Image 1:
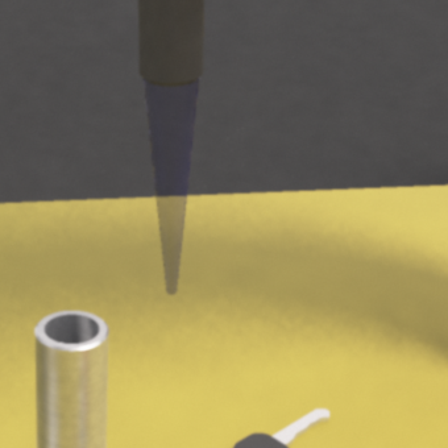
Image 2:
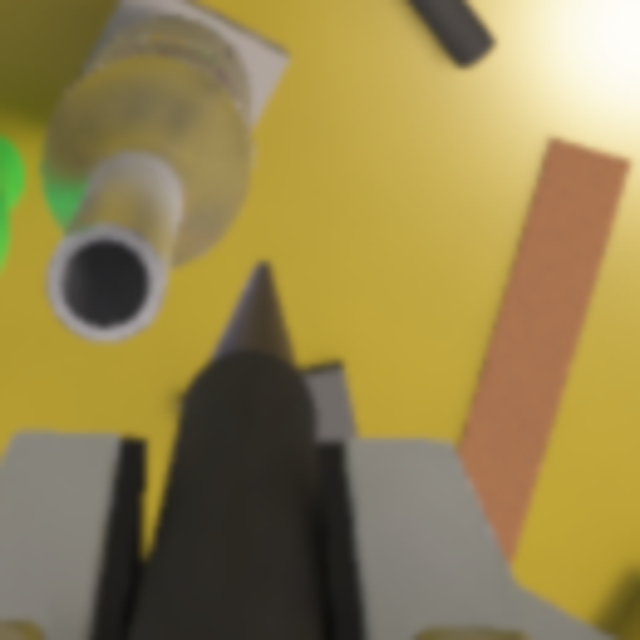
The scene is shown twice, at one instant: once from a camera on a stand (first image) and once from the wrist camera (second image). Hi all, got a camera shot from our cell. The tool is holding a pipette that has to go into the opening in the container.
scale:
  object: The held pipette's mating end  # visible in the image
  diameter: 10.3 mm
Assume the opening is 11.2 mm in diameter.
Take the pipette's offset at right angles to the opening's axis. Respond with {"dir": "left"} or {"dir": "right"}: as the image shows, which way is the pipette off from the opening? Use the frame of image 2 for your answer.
{"dir": "right"}
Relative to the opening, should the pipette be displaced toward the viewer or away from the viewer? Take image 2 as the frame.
Away from the viewer
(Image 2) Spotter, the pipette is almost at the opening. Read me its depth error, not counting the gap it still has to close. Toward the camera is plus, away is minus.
+7.0 mm
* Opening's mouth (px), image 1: [71, 328]
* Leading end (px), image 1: [171, 292]
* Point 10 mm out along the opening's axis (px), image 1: [71, 285]
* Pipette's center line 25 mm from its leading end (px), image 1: [171, 178]
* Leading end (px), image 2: [263, 268]
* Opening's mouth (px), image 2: [105, 284]
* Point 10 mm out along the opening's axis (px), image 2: [97, 308]
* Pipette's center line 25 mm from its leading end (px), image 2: [256, 337]
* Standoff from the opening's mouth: 7.9 mm
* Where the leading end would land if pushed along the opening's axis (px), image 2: [262, 251]
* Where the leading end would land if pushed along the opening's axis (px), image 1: [170, 325]
